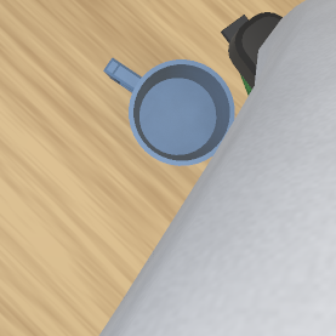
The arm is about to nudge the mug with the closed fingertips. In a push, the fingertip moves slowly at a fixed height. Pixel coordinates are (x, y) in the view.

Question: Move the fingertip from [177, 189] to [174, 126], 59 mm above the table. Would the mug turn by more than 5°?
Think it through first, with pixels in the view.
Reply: In the view, it goes mostly up.
The center of mass is at [172, 110].
The push's line passes through the center of mass.
Pushing up, through the center of mass, slides it with almost no turn.
Answer: No.
